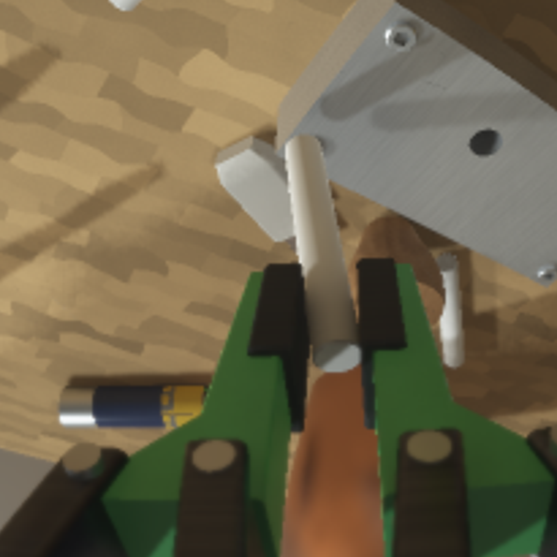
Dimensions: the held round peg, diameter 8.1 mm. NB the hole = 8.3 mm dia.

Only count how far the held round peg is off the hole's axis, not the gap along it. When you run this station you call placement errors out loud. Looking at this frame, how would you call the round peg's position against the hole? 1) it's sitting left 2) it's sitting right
1
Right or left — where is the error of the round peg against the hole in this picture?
Left
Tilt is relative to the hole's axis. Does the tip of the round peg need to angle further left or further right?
Further right
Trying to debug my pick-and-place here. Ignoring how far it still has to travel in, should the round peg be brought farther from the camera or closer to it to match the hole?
Farther
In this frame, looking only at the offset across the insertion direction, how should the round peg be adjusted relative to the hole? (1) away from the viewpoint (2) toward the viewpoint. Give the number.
1
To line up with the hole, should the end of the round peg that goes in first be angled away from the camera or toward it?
toward
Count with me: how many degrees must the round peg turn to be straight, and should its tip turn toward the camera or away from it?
4.4 degrees, toward the camera.
